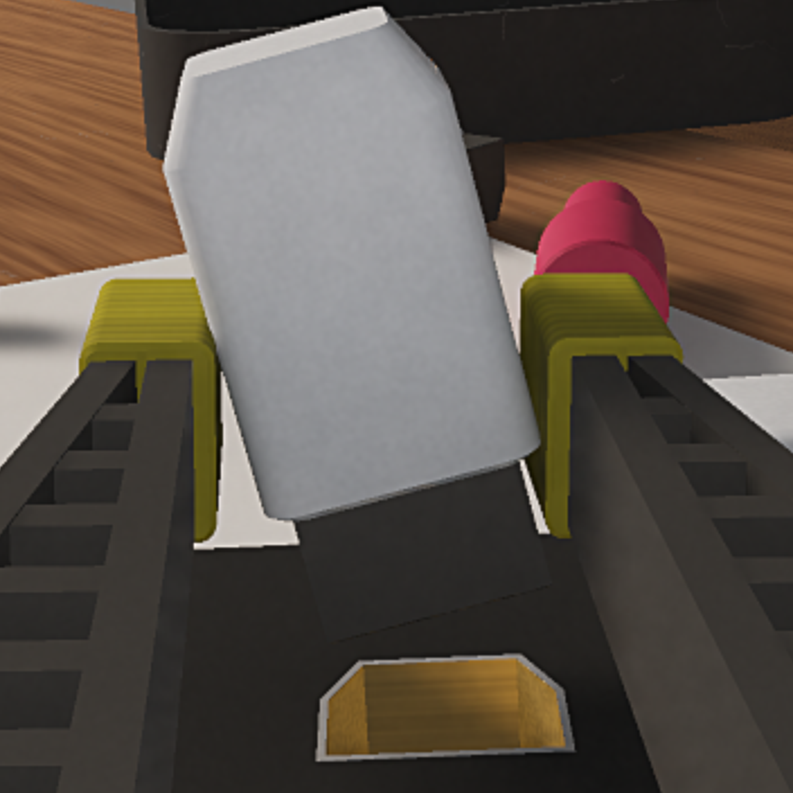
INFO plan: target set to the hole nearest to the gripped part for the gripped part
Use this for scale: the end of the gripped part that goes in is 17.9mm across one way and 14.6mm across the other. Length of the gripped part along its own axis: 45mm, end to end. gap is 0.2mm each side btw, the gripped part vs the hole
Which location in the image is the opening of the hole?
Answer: [442, 704]
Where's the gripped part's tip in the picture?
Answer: [433, 579]
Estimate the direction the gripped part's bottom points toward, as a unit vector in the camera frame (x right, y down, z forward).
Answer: [0.26, 0.95, 0.19]
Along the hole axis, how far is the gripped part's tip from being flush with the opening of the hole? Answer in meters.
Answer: 0.0093 m
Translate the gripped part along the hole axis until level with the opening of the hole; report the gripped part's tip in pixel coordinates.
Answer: [439, 685]
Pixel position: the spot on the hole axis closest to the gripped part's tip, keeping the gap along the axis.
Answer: [436, 596]
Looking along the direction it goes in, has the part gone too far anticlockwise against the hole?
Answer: Yes
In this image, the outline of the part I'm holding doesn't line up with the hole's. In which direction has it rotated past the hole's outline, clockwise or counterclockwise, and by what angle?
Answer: Counterclockwise, 3°.
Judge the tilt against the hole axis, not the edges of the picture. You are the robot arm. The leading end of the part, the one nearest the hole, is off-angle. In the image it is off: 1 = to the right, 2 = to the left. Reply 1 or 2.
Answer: 1
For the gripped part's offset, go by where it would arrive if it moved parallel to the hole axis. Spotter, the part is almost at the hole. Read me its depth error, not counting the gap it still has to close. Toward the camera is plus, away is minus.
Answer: -3.4 mm
